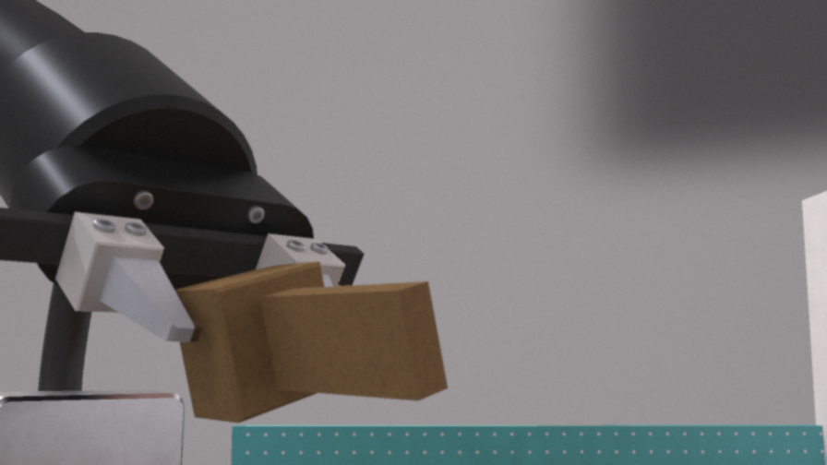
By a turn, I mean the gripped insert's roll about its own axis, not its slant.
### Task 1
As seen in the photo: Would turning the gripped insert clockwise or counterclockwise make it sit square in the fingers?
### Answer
clockwise
